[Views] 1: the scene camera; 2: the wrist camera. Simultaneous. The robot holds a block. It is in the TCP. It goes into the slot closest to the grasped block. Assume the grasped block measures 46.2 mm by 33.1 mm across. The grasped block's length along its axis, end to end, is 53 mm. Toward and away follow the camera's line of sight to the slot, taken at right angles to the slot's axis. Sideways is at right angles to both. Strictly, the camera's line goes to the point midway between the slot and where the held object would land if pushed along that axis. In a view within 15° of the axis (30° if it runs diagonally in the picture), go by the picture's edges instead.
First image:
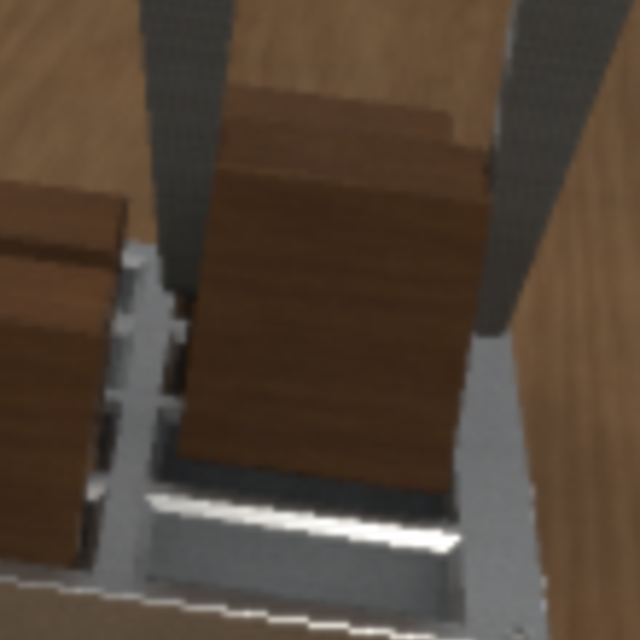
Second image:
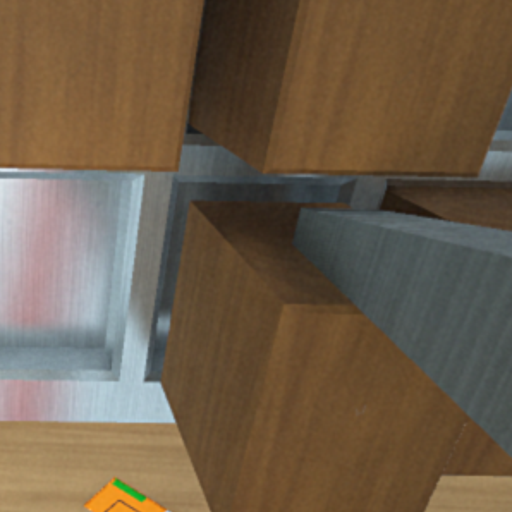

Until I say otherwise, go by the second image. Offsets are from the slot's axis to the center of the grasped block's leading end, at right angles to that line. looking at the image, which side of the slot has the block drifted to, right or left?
left
